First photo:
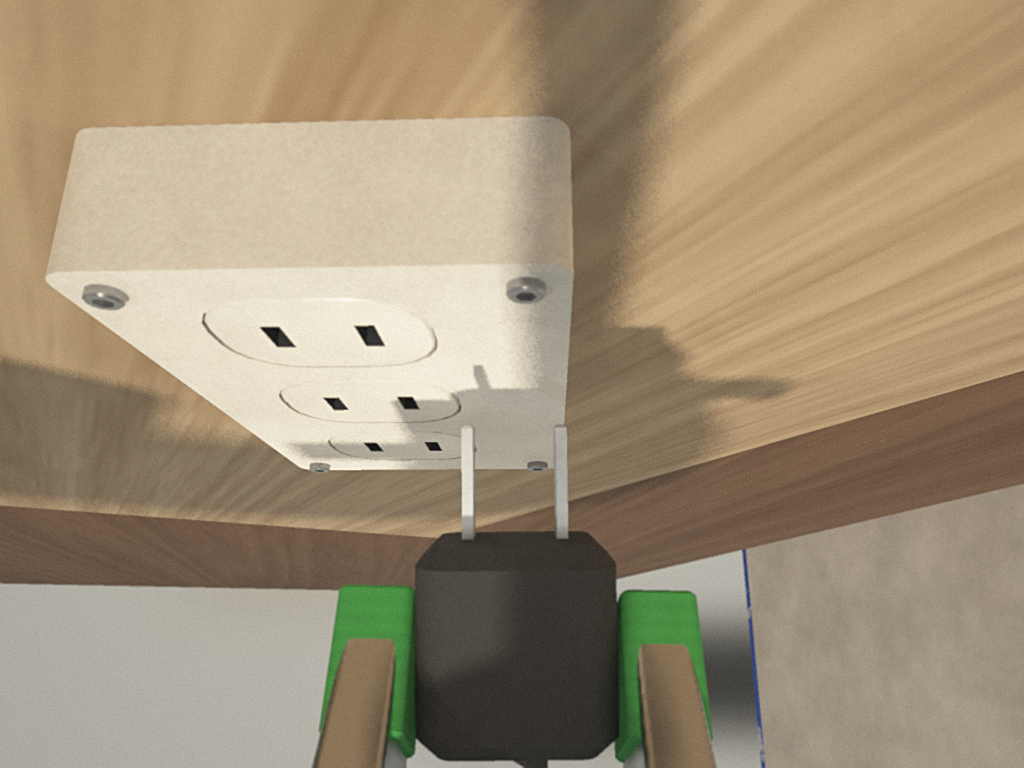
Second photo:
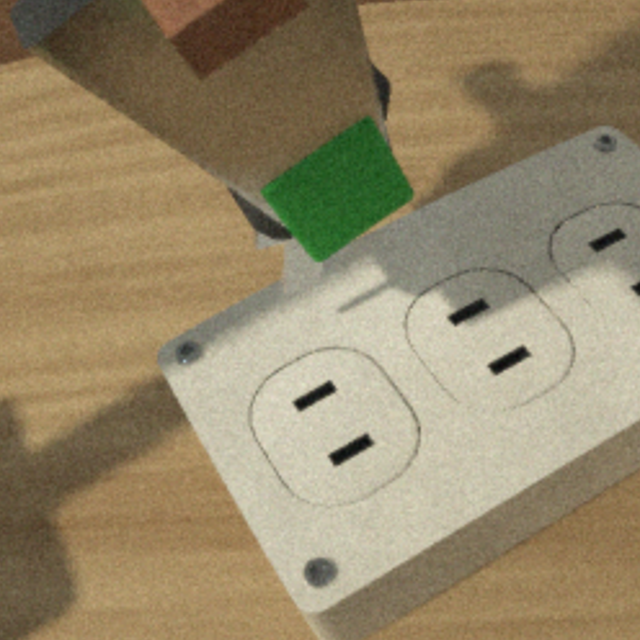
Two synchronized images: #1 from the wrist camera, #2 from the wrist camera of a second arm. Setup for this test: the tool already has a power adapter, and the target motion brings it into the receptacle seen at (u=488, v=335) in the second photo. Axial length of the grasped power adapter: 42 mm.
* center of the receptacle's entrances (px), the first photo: [372, 403]
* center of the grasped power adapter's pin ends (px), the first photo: [514, 425]
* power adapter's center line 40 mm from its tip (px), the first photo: [517, 719]
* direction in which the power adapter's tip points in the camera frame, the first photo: [-0.01, -1.00, 0.06]
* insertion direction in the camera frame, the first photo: [0.00, -0.95, 0.32]
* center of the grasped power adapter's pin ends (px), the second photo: [286, 266]
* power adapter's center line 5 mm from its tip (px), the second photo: [287, 244]
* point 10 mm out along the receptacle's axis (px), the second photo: [486, 299]
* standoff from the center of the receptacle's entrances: 10.8 mm
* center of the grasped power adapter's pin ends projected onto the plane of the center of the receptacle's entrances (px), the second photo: [298, 305]
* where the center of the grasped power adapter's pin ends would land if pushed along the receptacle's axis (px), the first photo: [514, 352]
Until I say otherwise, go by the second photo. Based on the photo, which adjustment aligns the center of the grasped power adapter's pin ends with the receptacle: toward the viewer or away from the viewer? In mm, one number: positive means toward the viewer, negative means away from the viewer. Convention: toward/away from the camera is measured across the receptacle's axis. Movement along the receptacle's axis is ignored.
15.1
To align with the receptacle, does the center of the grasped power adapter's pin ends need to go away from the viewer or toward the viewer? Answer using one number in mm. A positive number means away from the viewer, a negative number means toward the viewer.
-15.1
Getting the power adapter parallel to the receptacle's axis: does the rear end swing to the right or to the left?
left
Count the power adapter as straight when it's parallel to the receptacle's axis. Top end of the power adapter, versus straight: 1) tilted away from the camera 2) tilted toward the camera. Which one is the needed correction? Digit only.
2
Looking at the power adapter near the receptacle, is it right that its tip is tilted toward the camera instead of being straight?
Yes
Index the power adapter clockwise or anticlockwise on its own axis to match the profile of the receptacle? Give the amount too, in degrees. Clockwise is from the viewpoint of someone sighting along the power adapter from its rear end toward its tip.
anticlockwise, 2°
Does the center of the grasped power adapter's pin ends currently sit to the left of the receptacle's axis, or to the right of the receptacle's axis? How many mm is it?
left, 31.7 mm
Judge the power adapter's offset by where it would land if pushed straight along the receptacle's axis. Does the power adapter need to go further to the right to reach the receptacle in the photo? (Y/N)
Y
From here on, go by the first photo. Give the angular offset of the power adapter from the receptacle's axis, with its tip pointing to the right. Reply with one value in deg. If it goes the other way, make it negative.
-2
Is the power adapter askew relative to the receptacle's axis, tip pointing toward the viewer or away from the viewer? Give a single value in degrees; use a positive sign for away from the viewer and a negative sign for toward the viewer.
-15
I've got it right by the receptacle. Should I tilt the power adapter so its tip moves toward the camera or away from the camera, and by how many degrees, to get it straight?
Tip away from the camera, 15°
